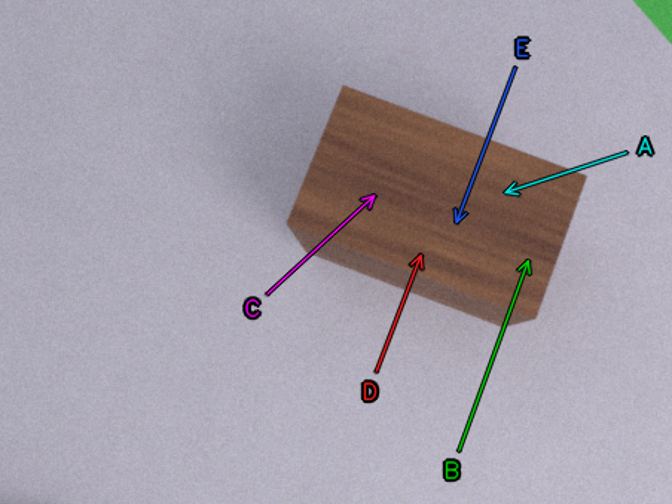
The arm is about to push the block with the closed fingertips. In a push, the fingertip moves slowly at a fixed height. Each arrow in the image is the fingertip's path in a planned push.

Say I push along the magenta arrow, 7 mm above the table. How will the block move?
It slides, and turns clockwise by about 35° (seen from above).
